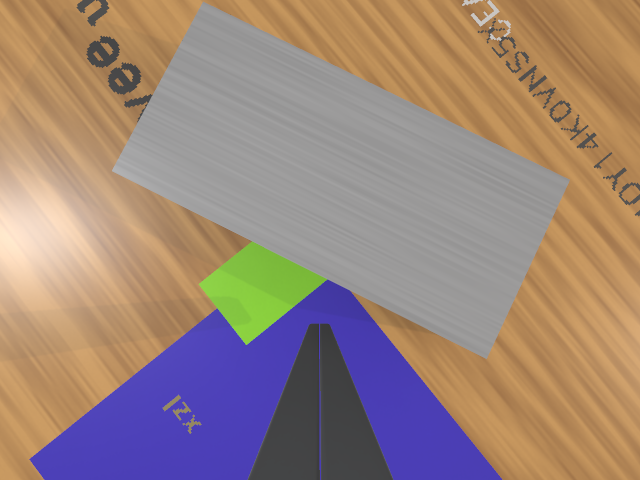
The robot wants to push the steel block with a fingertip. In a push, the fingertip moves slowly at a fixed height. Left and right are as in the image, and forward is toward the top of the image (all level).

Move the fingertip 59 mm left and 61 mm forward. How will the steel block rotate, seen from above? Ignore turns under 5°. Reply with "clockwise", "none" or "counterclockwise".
clockwise
